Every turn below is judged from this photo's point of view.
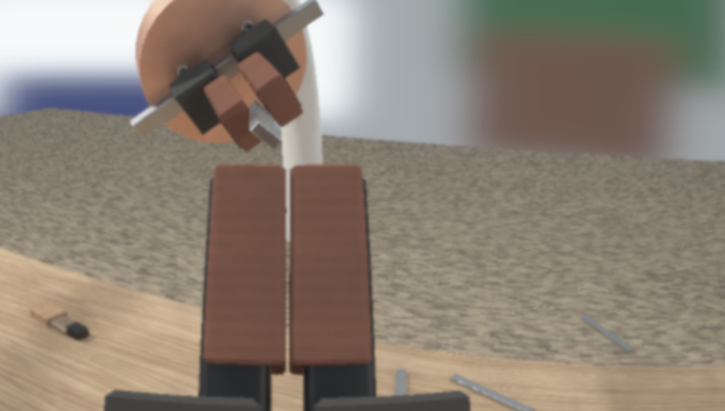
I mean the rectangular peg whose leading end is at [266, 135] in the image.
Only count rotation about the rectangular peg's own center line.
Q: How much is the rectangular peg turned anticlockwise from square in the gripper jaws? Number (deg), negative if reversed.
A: 16

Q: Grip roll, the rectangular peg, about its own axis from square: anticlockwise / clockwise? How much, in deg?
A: 16° anticlockwise
